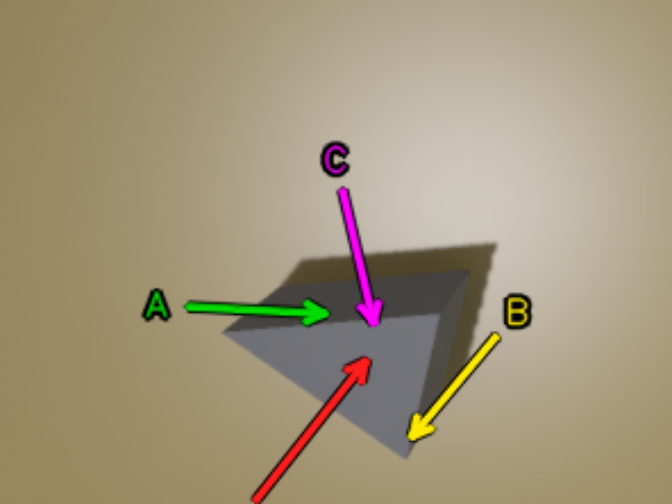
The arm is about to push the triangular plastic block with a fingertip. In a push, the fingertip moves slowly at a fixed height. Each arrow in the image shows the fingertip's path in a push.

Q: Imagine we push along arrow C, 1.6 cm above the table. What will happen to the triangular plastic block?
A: It slides along with almost no turn.
